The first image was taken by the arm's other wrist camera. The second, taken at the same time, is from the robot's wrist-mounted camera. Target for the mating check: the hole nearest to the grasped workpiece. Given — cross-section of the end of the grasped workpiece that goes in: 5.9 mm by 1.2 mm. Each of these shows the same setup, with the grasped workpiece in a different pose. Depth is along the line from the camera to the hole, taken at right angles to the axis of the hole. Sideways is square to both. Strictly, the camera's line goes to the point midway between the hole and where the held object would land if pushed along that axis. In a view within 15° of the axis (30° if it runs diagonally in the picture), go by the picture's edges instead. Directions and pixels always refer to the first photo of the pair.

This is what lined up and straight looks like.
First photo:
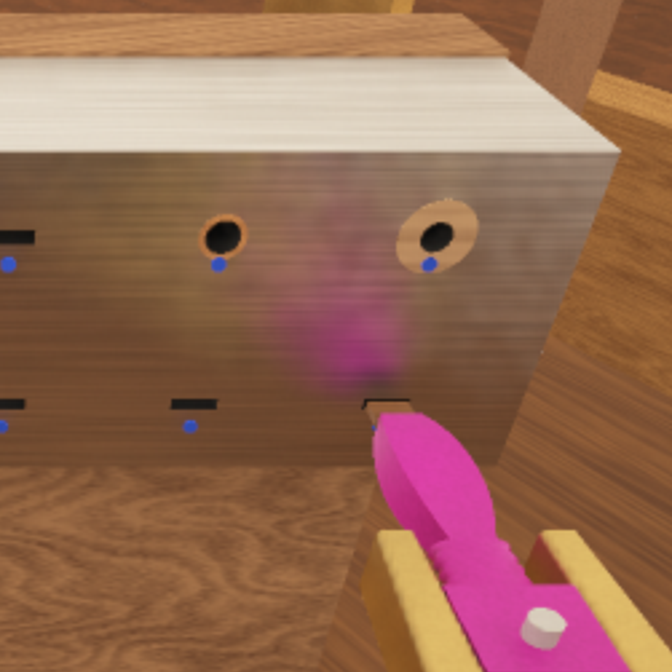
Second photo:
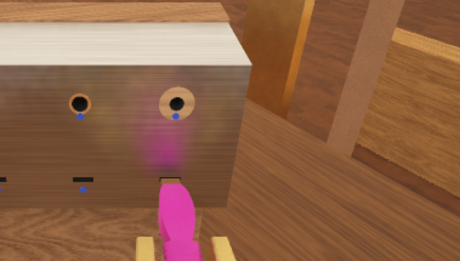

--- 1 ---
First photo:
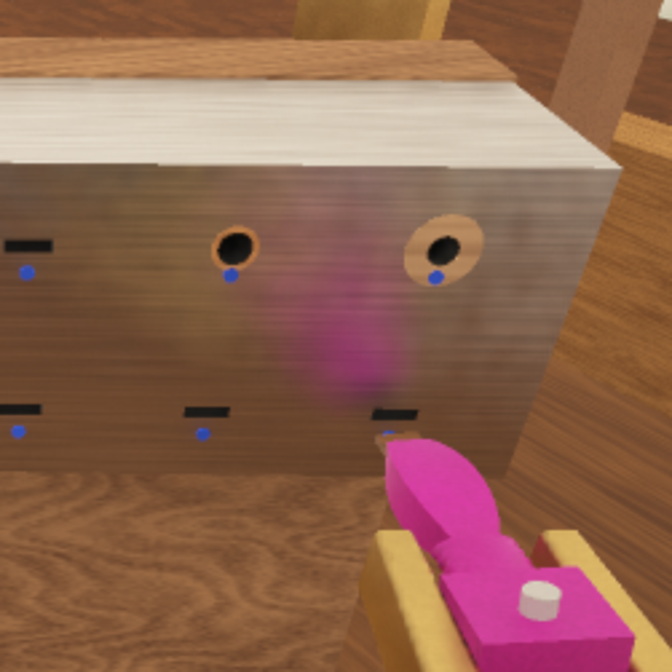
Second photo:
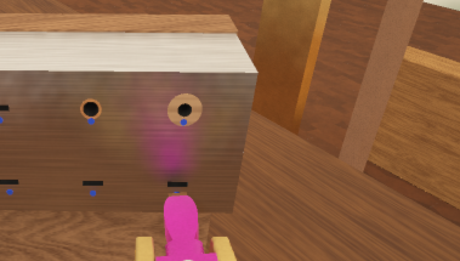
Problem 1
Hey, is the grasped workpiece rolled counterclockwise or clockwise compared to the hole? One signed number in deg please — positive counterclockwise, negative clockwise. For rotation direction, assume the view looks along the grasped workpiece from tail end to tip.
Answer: 7
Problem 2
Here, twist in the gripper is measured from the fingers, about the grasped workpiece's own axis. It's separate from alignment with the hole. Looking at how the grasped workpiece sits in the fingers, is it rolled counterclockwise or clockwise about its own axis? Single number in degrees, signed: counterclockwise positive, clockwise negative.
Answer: 6
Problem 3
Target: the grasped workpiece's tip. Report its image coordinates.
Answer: (396, 436)
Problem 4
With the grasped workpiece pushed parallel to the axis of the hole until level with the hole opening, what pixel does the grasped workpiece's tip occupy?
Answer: (390, 426)

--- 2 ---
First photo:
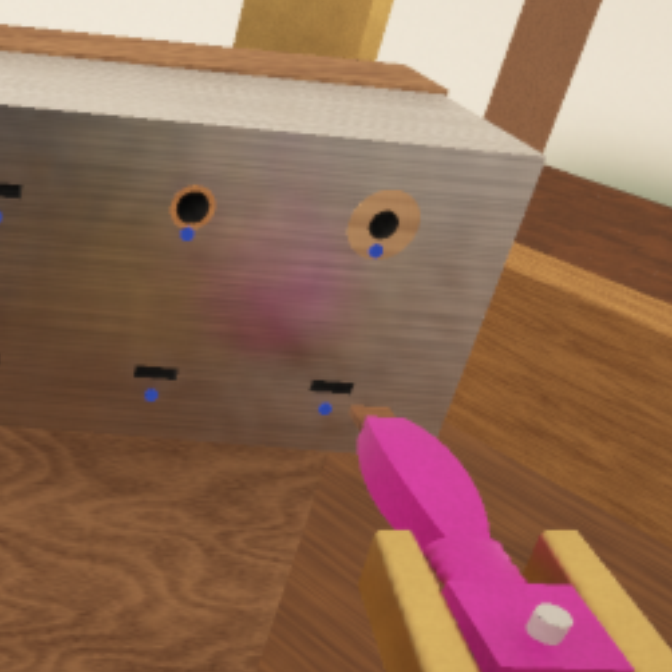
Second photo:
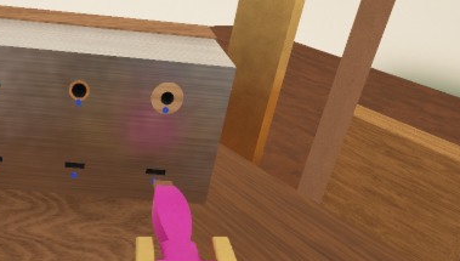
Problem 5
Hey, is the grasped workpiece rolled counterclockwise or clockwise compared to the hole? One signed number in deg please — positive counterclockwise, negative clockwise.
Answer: 0
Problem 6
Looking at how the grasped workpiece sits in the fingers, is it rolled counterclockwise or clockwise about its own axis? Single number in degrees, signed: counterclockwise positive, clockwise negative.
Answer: -5
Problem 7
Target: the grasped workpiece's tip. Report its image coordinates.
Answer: (368, 409)
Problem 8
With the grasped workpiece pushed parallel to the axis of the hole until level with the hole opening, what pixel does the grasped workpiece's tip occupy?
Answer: (341, 371)

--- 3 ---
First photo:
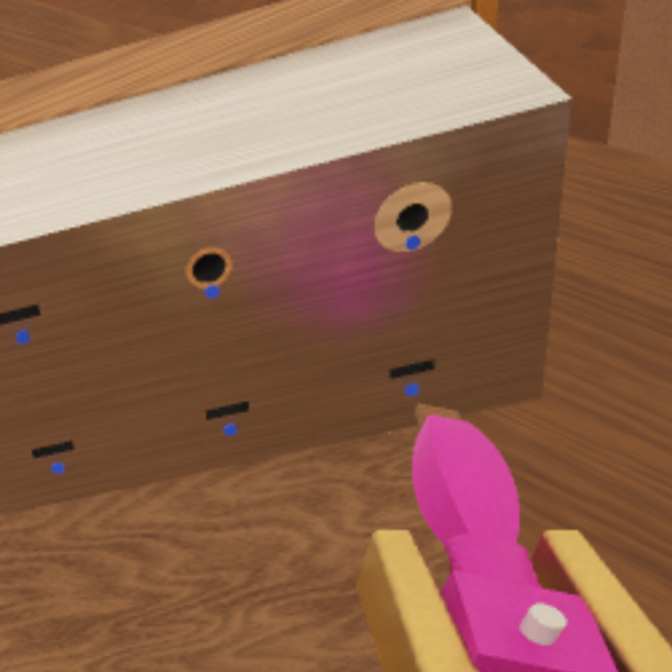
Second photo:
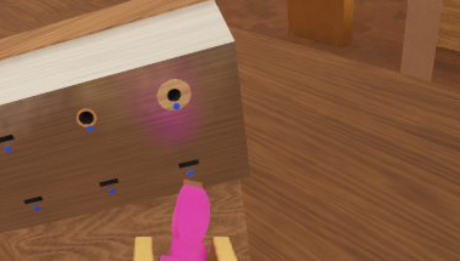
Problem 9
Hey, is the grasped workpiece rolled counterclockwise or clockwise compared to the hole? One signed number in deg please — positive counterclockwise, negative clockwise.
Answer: -23
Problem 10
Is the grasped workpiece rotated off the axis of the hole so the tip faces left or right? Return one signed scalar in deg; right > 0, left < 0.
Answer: 5
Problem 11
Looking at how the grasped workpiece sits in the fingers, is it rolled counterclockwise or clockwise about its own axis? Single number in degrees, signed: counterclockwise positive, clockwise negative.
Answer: -8
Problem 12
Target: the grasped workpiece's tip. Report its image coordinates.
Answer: (435, 410)
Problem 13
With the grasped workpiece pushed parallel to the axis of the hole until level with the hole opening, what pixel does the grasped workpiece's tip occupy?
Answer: (411, 368)

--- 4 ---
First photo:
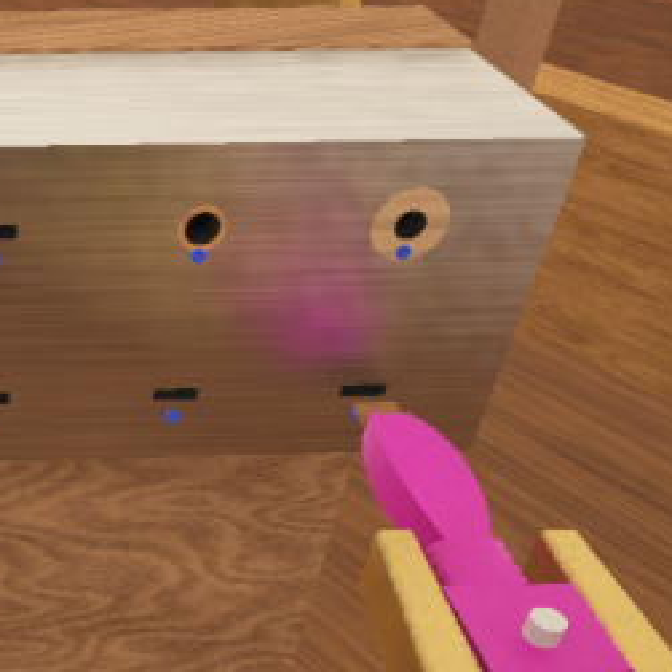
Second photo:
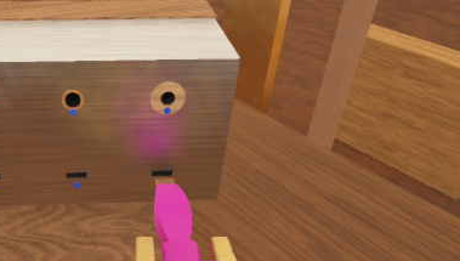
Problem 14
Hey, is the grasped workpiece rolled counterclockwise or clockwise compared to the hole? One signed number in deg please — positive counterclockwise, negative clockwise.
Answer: 0
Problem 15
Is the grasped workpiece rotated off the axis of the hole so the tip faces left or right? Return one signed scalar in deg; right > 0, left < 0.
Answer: 0
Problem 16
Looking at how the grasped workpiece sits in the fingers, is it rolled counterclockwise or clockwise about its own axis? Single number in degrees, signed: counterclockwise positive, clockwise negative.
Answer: 0
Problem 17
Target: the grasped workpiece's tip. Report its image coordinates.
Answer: (373, 405)
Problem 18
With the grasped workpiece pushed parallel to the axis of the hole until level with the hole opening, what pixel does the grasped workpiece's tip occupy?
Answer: (364, 390)
